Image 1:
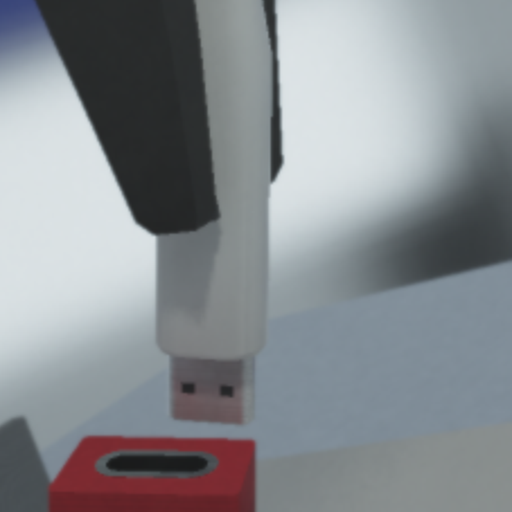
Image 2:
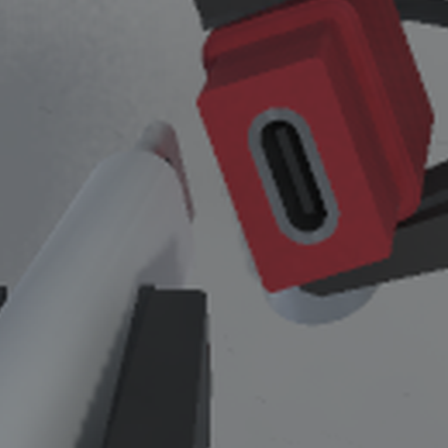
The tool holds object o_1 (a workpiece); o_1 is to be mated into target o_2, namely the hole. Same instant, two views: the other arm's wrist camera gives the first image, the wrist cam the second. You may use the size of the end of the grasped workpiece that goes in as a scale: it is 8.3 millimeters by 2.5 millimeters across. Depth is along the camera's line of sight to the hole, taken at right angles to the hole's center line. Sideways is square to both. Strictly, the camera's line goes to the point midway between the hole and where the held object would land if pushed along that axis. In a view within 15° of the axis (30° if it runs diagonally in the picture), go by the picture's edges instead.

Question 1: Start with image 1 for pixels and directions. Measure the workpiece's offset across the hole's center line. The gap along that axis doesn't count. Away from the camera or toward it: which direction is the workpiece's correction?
Toward the camera.
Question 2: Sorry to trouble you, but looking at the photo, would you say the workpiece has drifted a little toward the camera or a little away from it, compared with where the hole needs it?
away
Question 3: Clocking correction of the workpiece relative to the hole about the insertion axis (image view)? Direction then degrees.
CCW 7 deg
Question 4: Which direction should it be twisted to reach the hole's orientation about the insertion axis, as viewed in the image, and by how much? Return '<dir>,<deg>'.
counterclockwise,7
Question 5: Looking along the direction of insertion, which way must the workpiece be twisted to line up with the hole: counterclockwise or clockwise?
counterclockwise
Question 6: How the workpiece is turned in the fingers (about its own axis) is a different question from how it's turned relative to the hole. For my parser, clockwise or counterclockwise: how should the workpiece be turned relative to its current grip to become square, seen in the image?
clockwise
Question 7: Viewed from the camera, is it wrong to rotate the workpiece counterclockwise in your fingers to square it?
Yes
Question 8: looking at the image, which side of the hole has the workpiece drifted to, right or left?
right
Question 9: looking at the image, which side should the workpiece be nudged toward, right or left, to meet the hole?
left
